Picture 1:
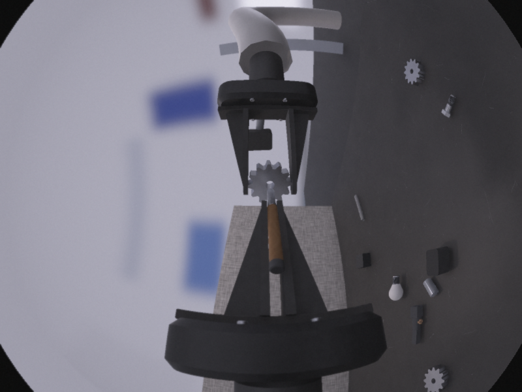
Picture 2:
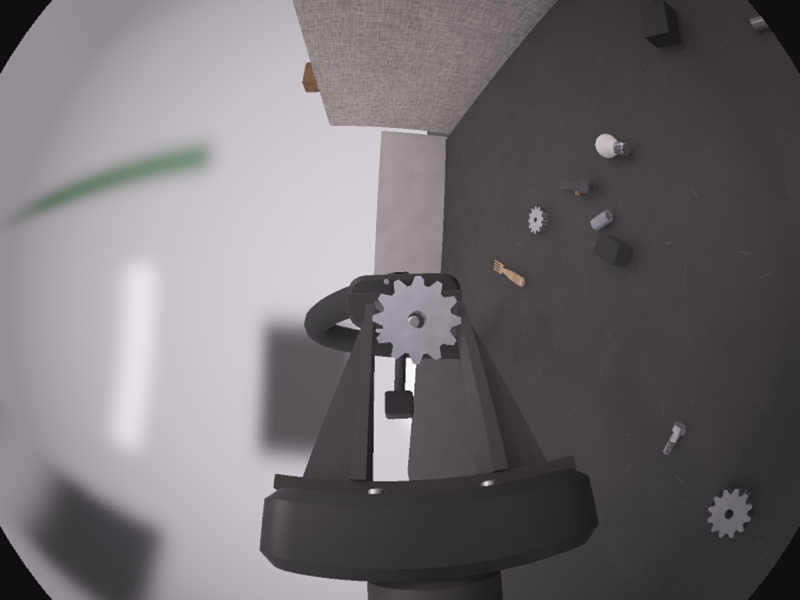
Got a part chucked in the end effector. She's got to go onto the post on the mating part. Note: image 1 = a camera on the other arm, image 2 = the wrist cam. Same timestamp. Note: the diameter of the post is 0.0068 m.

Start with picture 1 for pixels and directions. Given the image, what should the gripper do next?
It's lined up and straight, so slide it straight on.
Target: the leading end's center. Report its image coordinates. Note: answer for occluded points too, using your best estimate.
(270, 185)
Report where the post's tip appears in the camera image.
(270, 191)
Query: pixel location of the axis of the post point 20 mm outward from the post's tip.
(269, 181)
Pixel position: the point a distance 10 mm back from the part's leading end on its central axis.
(269, 180)
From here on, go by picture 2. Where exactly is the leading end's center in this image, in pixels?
(415, 321)
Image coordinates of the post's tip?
(414, 322)
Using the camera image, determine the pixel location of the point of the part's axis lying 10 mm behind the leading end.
(416, 320)
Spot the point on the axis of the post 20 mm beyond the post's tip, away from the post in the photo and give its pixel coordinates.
(417, 320)
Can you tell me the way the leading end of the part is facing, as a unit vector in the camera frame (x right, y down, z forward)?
[0.00, 0.14, 0.99]
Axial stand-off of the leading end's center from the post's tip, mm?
11.8 mm
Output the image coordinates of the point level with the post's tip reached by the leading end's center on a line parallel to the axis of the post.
(414, 322)
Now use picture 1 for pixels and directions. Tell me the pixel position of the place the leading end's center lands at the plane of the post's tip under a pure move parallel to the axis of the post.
(270, 191)
